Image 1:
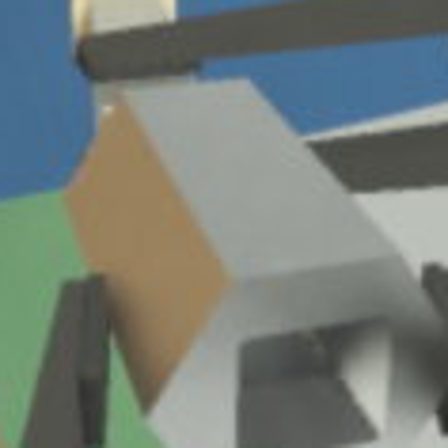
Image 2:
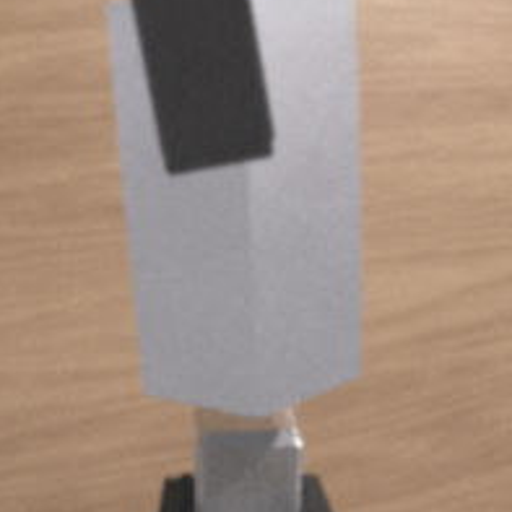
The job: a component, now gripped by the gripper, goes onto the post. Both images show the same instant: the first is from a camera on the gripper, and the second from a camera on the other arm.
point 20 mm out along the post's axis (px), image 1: [169, 224]
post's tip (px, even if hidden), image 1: [154, 159]
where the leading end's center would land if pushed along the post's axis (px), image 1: [178, 159]
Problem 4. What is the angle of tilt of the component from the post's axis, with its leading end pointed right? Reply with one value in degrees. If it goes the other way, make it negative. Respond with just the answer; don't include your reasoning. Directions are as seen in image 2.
4
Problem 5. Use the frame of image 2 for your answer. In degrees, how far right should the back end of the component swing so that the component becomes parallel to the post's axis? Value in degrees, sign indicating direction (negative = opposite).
4
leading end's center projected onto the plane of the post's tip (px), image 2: [246, 424]
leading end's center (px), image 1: [185, 184]
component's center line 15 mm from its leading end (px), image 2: [242, 240]
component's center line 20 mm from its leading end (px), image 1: [235, 267]
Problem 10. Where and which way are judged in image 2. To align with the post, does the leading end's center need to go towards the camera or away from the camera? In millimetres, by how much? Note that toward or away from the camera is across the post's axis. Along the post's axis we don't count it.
2.8 mm away
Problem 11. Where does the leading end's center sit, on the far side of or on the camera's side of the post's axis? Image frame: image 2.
camera's side
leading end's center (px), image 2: [248, 360]
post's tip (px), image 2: [247, 415]
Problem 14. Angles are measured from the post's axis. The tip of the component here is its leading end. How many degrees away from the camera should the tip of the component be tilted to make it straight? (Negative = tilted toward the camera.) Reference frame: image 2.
-9°
